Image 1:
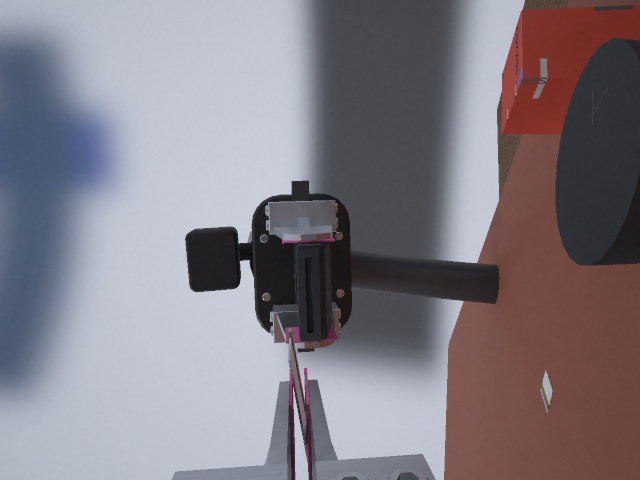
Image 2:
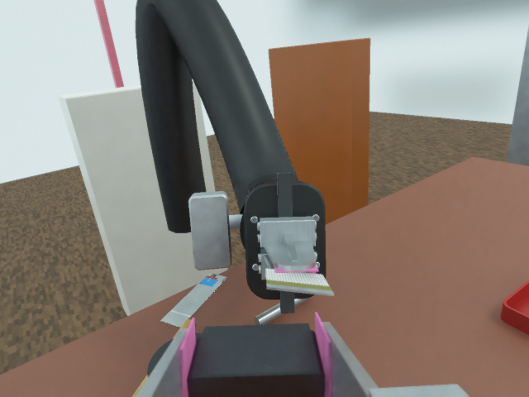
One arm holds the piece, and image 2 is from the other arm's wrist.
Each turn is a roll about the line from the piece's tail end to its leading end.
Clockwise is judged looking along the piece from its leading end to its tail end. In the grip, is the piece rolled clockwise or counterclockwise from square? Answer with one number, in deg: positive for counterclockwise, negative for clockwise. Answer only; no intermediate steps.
-8

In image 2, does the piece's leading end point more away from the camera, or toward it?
Toward

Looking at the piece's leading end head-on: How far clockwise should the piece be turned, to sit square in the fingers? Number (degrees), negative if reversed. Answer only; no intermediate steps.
-8

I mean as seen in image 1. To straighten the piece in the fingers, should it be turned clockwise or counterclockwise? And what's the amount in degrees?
8° clockwise

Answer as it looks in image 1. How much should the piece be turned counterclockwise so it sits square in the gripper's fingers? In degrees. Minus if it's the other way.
-8
